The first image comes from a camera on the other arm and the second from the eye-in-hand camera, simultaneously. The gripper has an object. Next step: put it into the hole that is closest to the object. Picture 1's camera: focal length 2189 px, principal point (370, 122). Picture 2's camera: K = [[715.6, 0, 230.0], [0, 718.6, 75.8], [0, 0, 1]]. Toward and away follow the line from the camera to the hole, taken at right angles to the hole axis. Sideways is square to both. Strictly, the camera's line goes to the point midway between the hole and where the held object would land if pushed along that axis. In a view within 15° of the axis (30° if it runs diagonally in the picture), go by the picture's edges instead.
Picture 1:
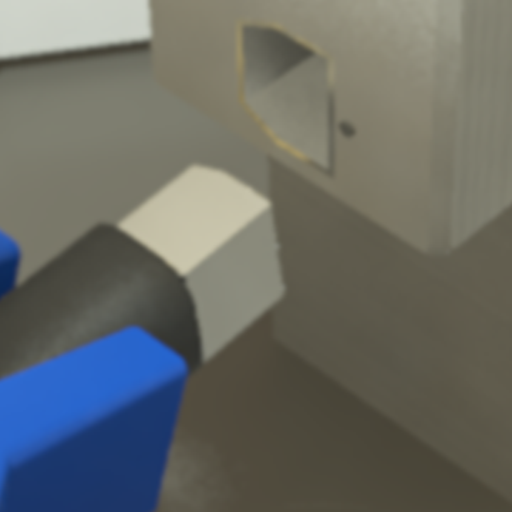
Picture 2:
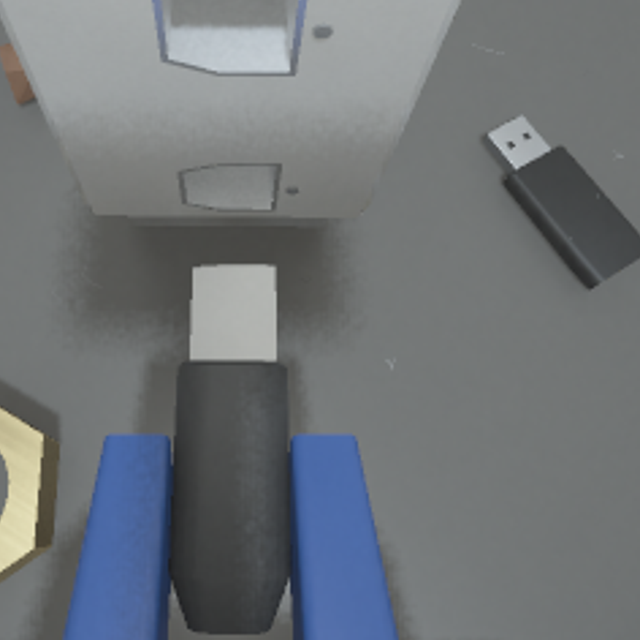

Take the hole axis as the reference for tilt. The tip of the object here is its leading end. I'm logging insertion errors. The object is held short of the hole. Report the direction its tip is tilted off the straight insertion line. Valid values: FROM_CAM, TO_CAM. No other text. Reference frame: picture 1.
TO_CAM

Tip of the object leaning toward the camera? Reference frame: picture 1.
Yes

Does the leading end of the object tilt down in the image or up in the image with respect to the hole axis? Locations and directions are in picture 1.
up

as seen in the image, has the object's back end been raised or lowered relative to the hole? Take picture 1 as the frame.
it's been lowered.

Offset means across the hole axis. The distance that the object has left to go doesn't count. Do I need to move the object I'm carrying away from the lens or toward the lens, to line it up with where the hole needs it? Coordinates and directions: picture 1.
I need to move it toward the lens.

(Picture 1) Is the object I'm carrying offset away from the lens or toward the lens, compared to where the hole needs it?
It's offset away from the lens.

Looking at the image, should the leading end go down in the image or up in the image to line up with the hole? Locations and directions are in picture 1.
up
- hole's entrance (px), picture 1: (285, 89)
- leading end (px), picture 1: (239, 222)
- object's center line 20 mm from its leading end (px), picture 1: (107, 329)
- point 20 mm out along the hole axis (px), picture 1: (153, 180)
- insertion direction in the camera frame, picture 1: [0.67, -0.48, 0.56]
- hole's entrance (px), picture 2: (229, 188)
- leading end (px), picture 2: (233, 274)
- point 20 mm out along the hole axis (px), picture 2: (227, 328)
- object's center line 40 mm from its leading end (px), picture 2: (229, 580)
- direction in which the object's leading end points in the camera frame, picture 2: [0.02, -0.90, 0.44]
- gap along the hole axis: 9 mm
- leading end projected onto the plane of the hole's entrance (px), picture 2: (234, 221)
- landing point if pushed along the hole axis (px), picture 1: (292, 184)

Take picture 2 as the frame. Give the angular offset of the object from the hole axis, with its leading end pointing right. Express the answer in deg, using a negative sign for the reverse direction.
0
